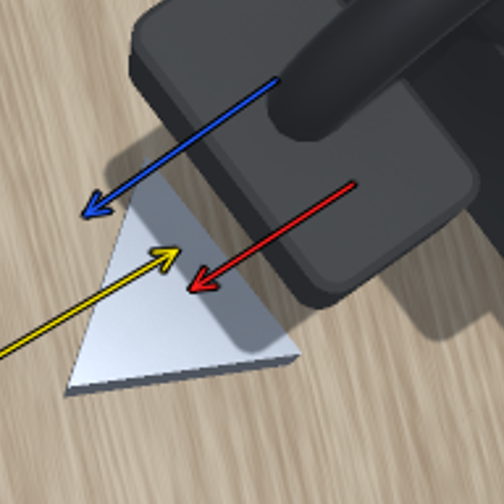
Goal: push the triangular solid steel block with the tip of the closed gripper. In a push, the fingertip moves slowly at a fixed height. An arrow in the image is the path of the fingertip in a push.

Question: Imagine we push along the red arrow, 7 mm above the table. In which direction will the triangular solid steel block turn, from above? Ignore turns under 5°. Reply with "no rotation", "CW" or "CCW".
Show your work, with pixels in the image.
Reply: The push goes from [353, 184] to [192, 289].
In the image, it goes mostly left.
The center of mass is at [167, 304].
The push's line passes through the center of mass.
Pushing left, through the center of mass, slides it with almost no turn.
Answer: no rotation
